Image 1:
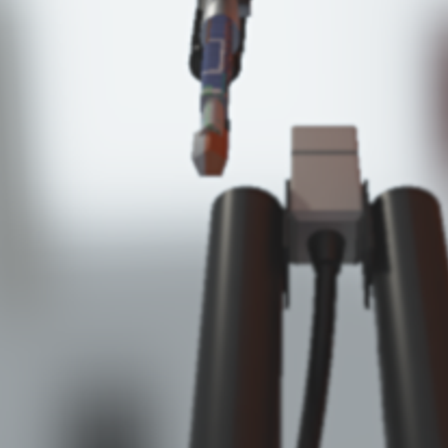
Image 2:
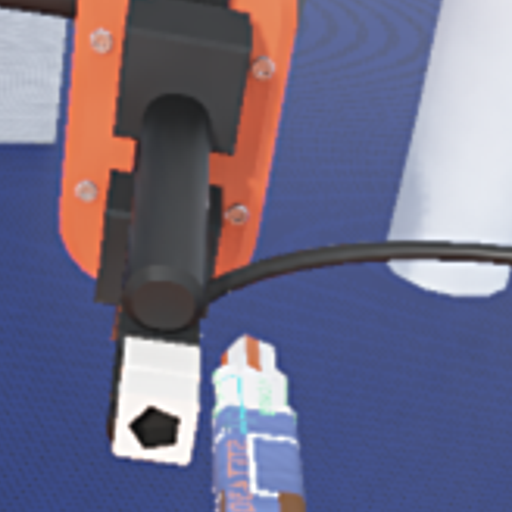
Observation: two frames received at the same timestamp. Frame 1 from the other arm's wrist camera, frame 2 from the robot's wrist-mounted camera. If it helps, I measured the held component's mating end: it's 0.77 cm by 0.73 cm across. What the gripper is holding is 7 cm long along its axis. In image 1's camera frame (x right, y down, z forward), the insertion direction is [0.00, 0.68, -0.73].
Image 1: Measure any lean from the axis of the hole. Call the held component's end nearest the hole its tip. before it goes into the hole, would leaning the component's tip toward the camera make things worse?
yes
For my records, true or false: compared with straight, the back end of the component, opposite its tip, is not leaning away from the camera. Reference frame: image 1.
False
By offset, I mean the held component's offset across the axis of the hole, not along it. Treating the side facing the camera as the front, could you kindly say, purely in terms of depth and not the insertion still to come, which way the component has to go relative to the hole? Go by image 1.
Toward the front
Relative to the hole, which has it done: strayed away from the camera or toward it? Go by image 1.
away
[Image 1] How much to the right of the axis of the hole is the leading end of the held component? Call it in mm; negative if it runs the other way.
-21.2
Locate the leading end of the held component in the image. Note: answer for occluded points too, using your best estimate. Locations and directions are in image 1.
[210, 165]
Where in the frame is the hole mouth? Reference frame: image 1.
[323, 152]
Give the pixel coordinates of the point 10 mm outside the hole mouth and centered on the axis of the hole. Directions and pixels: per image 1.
[322, 119]
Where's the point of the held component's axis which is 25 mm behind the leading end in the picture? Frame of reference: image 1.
[215, 94]
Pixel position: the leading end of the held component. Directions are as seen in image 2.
[248, 357]
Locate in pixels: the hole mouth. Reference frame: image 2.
[155, 428]
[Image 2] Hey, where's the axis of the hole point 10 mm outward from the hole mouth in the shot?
[153, 464]
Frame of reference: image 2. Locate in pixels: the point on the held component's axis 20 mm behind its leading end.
[254, 432]
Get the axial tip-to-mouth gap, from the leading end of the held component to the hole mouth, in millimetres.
10.8
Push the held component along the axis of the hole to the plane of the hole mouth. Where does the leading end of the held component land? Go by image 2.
[248, 320]
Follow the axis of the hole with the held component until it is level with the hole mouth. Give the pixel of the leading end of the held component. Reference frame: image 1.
[206, 201]
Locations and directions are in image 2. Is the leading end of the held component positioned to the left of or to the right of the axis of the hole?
right
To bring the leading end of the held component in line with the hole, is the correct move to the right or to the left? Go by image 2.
left
